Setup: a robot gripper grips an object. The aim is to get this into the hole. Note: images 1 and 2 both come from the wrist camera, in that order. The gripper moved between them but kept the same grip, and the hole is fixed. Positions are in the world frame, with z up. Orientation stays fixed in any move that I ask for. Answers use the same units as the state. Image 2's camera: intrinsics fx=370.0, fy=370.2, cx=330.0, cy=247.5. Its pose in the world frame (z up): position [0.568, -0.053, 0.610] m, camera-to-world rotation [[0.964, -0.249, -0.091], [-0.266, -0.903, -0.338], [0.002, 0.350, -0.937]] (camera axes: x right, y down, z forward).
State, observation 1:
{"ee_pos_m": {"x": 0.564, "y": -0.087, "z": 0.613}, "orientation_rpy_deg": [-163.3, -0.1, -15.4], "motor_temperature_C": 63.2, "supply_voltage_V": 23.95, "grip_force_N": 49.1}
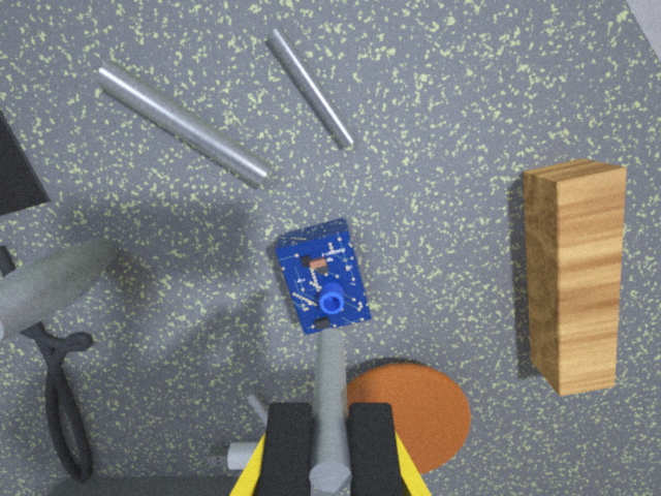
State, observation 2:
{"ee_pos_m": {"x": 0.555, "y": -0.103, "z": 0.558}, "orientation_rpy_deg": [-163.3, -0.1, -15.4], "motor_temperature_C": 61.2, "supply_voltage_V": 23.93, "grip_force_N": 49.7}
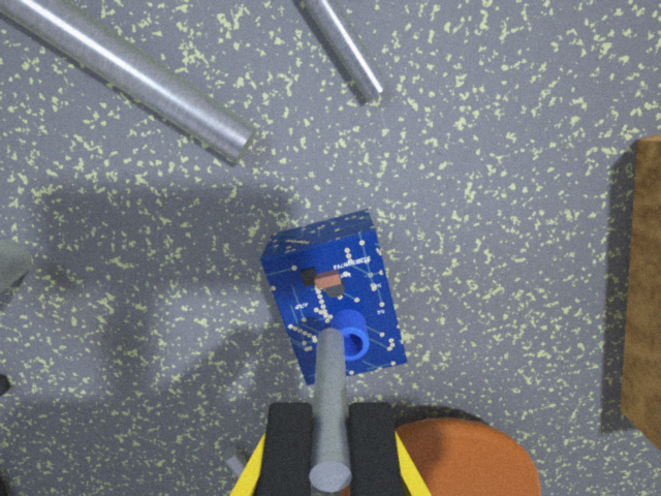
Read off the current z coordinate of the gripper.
0.558
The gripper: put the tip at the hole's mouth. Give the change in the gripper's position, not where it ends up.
{"x": 0.003, "y": -0.007, "z": -0.007}
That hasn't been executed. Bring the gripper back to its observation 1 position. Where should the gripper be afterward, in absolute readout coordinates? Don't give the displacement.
{"x": 0.564, "y": -0.087, "z": 0.613}
